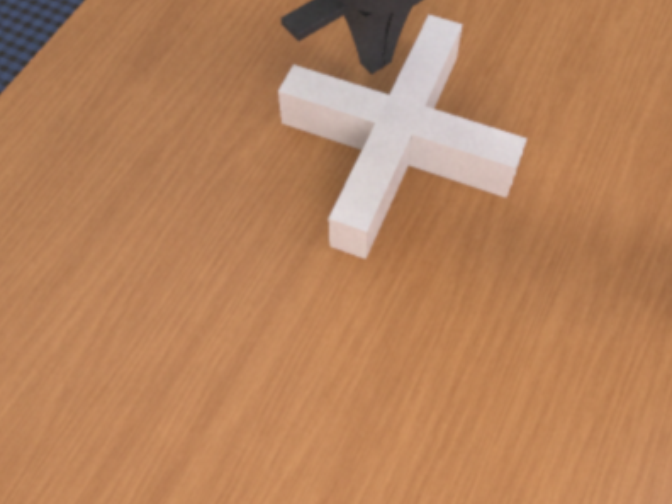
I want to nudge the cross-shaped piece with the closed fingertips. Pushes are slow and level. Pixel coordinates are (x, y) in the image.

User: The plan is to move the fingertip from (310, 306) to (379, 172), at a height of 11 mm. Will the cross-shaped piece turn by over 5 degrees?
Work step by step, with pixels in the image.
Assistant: In the image, it goes mostly up.
The center of mass is at (398, 130).
The push's line passes through the center of mass.
Pushing up, through the center of mass, slides it with almost no turn.
Answer: No.
